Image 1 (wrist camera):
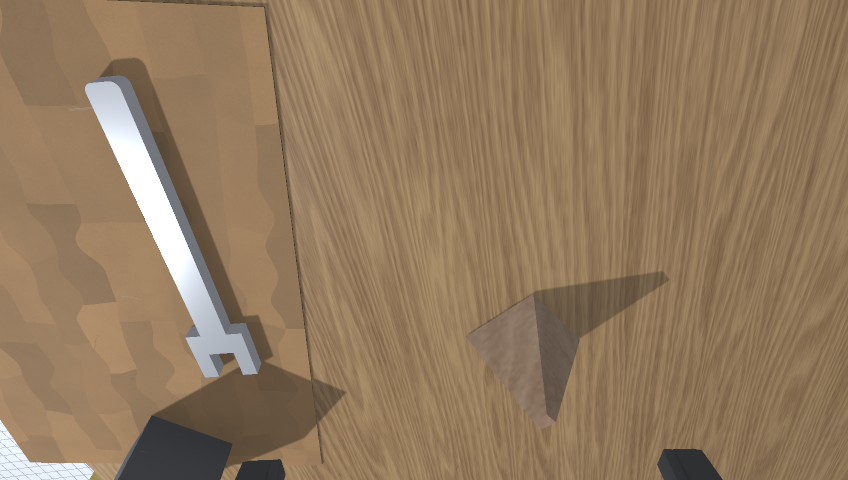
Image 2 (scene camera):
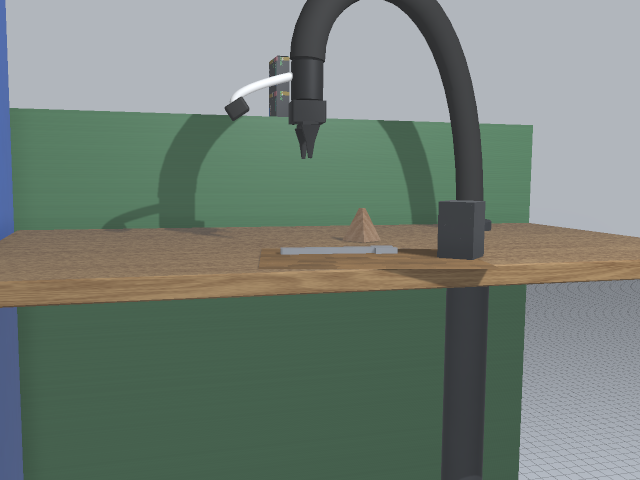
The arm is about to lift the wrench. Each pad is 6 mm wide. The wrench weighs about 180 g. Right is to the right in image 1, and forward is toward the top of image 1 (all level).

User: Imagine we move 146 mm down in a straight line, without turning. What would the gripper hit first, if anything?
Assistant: The table
